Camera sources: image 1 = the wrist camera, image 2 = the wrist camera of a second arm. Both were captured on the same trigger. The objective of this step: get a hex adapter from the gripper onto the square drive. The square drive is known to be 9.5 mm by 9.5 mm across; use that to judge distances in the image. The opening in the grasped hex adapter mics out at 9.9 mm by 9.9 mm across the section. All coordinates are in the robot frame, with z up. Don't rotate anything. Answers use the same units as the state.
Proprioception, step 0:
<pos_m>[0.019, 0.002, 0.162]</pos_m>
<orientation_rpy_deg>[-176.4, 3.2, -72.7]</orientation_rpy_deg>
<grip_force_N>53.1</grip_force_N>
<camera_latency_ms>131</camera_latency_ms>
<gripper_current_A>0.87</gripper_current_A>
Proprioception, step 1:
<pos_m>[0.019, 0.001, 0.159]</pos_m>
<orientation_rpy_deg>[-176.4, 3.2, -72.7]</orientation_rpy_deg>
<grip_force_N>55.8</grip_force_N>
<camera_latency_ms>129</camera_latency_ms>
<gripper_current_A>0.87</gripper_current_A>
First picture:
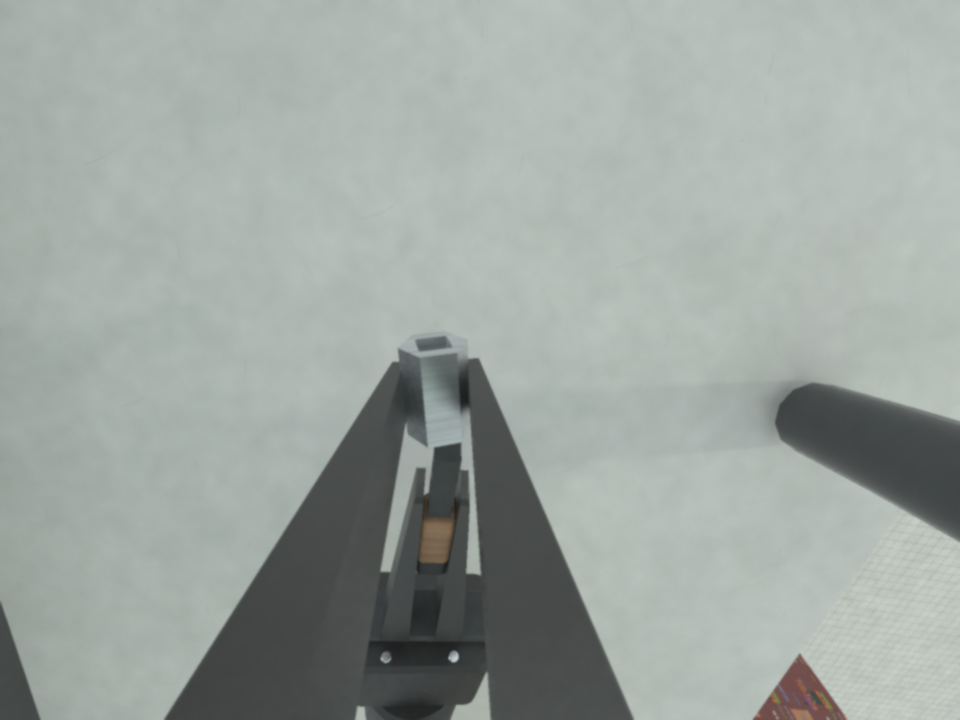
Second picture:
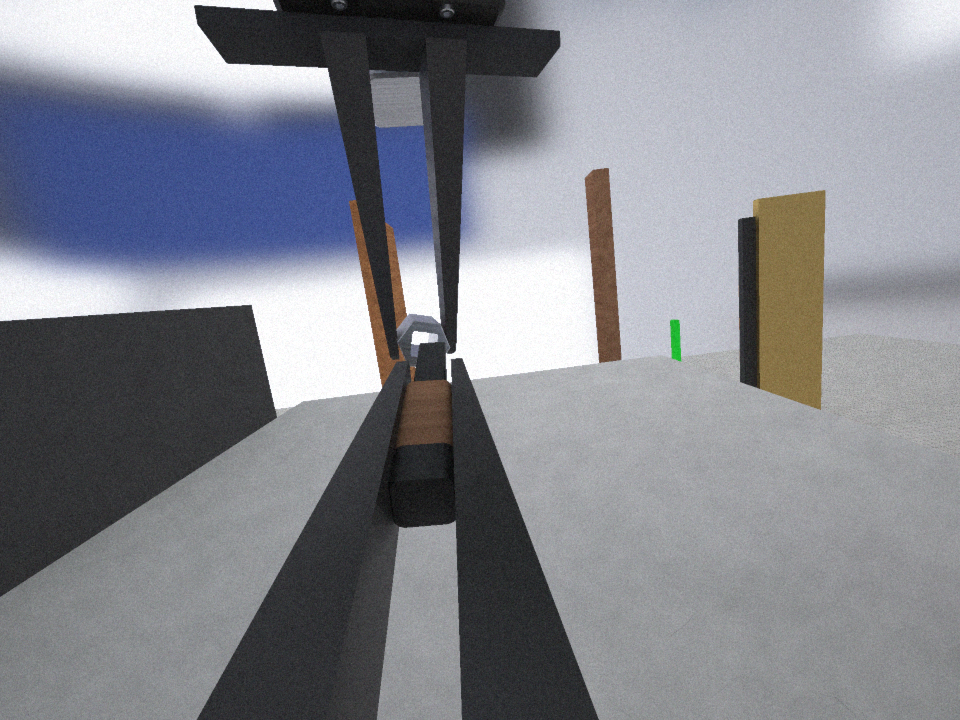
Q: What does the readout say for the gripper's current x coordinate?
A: 0.019 m
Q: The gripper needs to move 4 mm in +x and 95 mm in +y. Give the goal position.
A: [0.023, 0.096, 0.159]
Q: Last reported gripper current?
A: 0.87 A
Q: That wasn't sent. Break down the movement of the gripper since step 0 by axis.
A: [0.000, -0.001, -0.003]
